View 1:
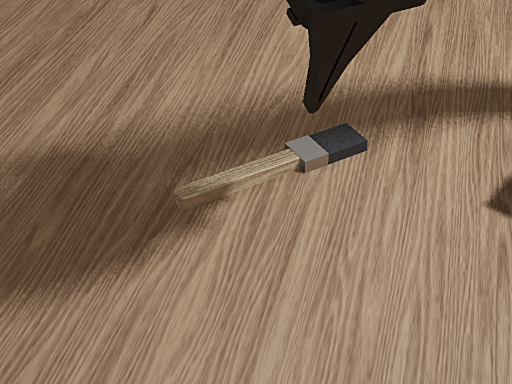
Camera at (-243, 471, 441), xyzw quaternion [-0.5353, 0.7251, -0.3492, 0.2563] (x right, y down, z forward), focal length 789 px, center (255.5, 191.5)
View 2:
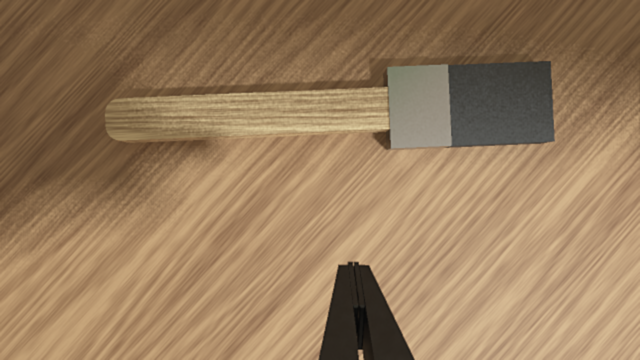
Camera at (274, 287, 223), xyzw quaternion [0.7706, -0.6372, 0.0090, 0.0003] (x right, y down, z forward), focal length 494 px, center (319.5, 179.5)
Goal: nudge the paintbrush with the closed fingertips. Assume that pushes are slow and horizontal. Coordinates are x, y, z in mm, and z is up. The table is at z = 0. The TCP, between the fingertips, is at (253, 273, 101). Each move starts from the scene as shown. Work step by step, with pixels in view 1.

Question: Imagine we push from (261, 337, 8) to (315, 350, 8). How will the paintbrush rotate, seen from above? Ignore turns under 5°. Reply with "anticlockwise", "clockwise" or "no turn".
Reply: Center of mass: (285, 161)
Path: (230, 206) to (200, 172)
Looking along the push, its line passes 76 mm left of the center of mass.
Pushing on the left turns it clockwise.
Answer: clockwise

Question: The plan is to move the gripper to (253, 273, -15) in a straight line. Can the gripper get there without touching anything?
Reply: Path of the gripper's tip: (309, 107) to (303, 218)
Height above the table: 101 mm to -15 mm
After 100 mm, a finger hits the table at (307, 209).
Answer: No.
